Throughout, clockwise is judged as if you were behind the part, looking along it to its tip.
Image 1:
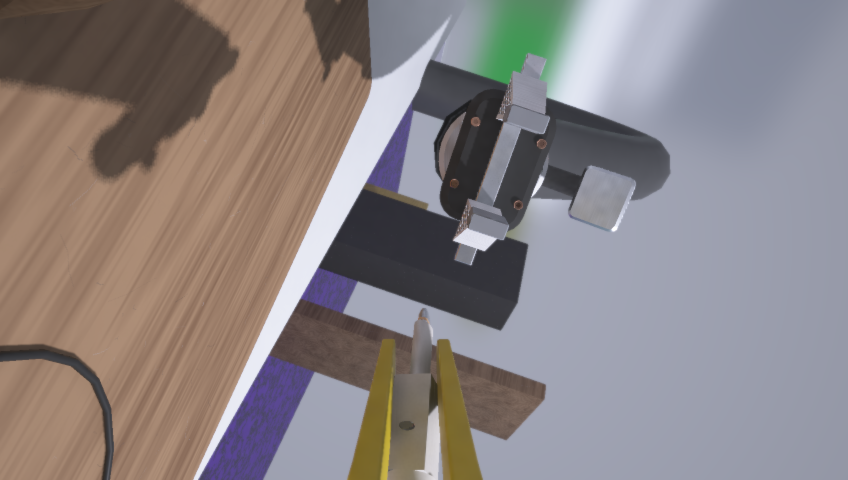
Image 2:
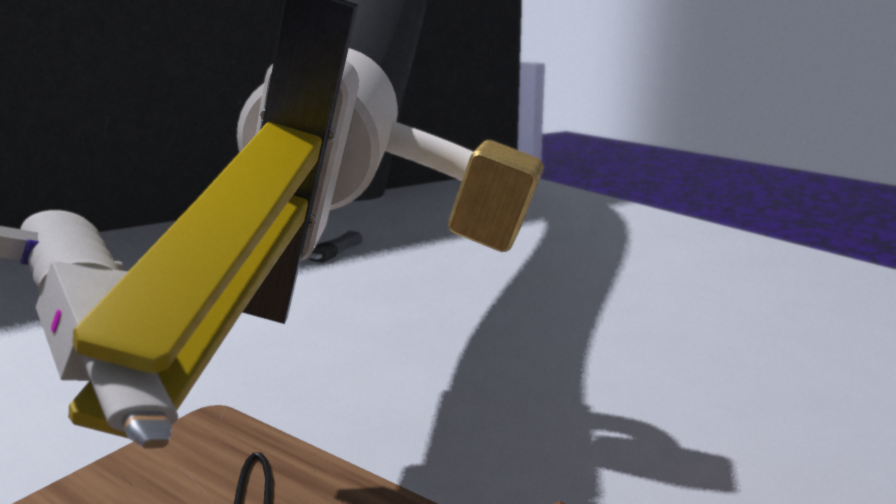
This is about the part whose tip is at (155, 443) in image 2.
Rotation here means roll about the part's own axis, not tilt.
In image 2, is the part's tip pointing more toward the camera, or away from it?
toward
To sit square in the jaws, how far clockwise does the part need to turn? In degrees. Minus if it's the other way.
14
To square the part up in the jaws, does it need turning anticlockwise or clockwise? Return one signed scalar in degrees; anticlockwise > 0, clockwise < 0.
-14
